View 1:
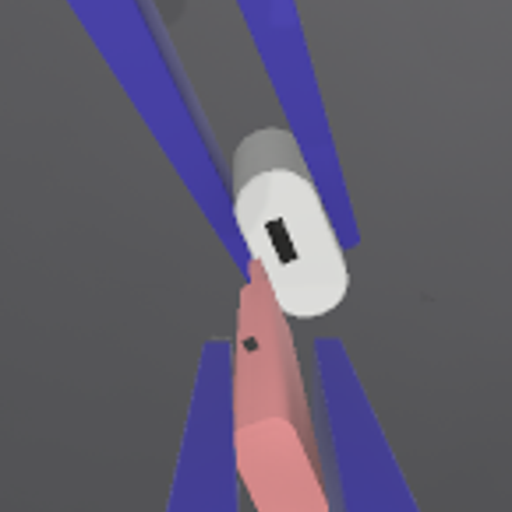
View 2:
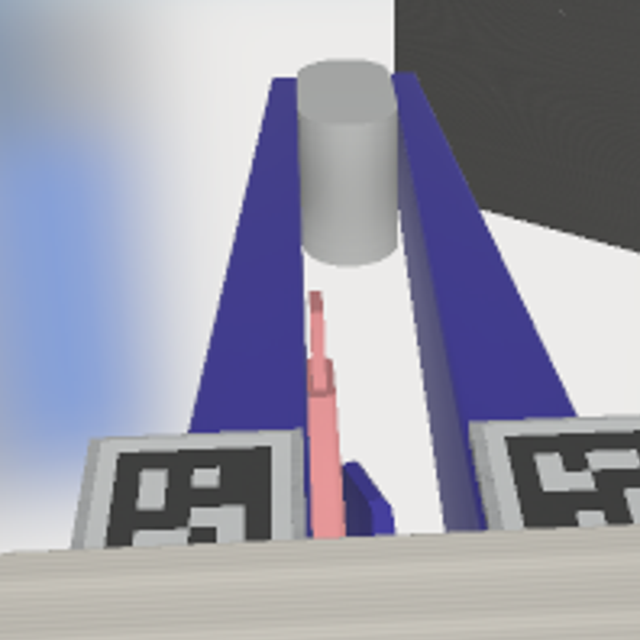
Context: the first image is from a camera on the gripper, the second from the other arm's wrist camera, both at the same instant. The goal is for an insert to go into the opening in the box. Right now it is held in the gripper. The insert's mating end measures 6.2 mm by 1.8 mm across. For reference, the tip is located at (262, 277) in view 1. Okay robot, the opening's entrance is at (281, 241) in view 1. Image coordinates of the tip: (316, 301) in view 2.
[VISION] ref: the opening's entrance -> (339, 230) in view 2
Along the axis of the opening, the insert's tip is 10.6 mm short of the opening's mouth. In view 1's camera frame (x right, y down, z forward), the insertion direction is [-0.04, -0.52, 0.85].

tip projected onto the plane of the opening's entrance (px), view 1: (259, 248)
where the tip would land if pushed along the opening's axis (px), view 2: (314, 231)
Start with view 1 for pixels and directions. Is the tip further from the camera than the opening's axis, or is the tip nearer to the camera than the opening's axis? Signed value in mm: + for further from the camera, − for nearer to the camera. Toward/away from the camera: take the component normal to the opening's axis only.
1
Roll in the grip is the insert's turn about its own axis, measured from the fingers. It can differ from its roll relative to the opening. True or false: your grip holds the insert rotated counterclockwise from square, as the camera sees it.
True
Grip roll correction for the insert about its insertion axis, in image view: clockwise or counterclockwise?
clockwise
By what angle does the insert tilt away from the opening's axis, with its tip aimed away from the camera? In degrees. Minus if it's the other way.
0
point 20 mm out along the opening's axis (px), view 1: (289, 298)
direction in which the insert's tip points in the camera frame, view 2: [-0.02, -0.93, -0.38]
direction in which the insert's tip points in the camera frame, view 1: [-0.04, -0.52, 0.85]
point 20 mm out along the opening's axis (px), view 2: (342, 358)
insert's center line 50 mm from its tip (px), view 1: (280, 461)
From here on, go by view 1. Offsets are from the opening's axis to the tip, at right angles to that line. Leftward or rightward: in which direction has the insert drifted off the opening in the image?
Leftward
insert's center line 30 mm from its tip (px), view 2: (322, 482)
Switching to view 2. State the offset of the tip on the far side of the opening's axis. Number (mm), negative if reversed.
0
